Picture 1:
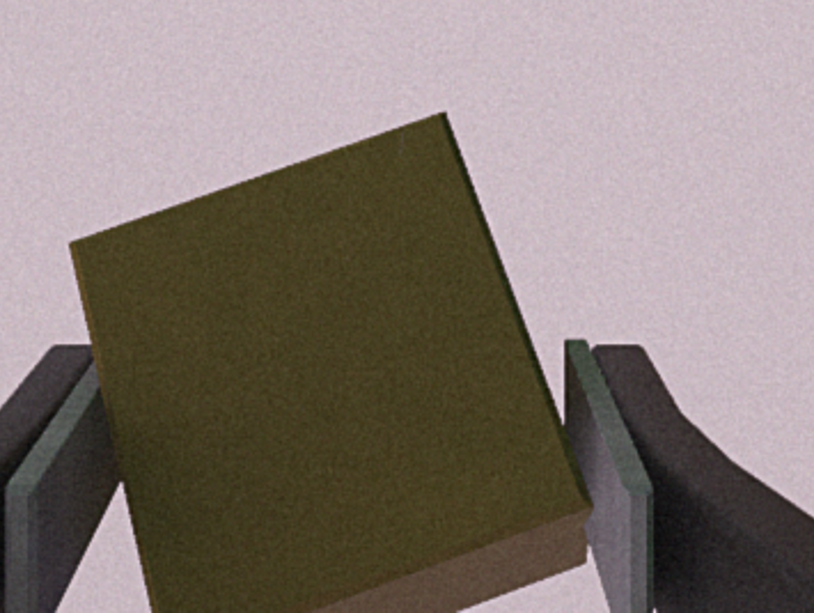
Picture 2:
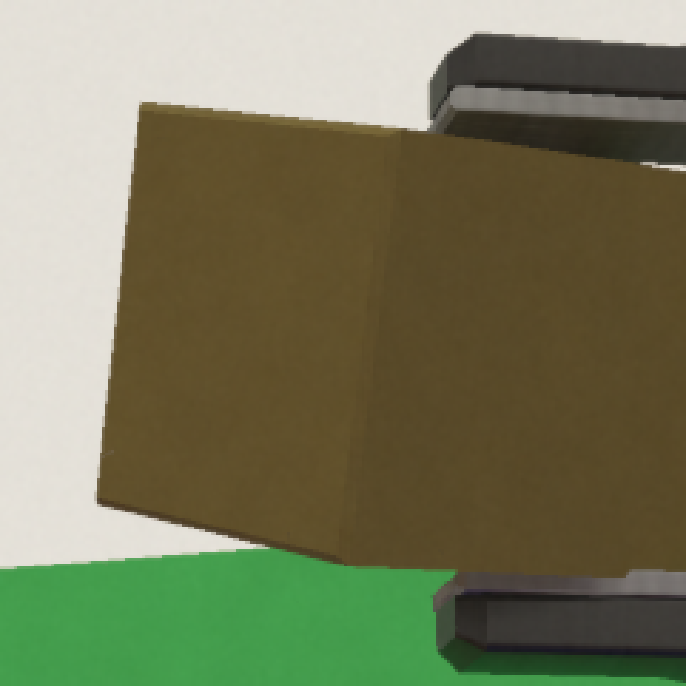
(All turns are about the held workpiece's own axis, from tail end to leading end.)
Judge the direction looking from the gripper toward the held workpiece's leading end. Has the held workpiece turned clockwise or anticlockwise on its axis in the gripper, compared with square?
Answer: anticlockwise

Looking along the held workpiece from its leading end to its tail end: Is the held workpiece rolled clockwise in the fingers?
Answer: yes

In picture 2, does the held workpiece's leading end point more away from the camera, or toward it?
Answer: toward

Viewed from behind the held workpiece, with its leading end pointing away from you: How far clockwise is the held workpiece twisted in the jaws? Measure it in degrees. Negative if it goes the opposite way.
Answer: -18
